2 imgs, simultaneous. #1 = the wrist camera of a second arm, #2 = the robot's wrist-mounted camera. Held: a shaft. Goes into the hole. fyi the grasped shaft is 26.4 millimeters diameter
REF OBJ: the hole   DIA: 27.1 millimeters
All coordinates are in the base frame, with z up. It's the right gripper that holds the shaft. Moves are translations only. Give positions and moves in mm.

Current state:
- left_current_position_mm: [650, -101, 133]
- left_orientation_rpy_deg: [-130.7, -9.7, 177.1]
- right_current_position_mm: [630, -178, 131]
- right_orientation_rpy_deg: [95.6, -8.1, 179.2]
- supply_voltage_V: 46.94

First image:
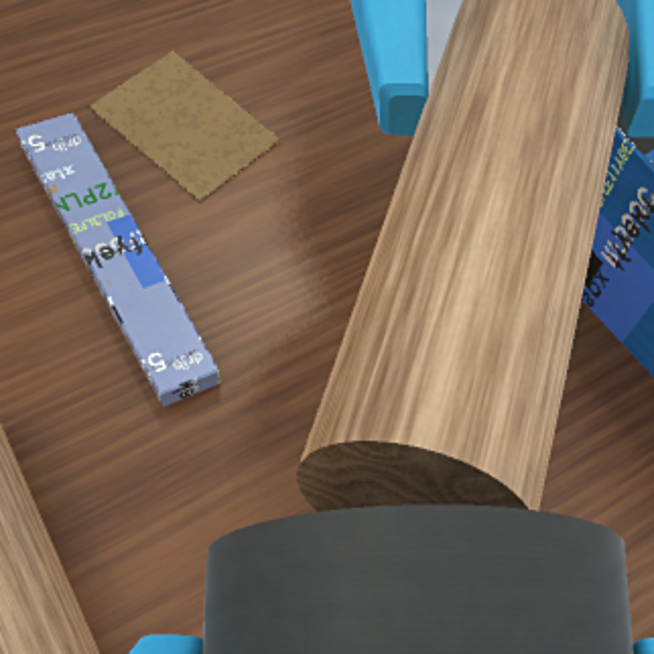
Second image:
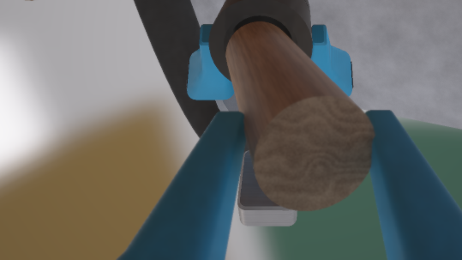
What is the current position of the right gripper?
[630, -178, 131]
